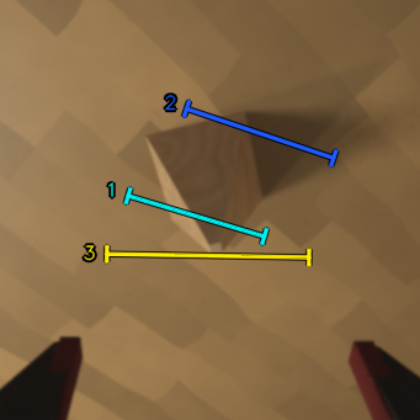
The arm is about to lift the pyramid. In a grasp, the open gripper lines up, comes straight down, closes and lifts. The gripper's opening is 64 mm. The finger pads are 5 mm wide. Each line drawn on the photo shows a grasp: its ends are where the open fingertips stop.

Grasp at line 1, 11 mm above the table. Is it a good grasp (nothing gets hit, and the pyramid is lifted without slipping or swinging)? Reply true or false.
false
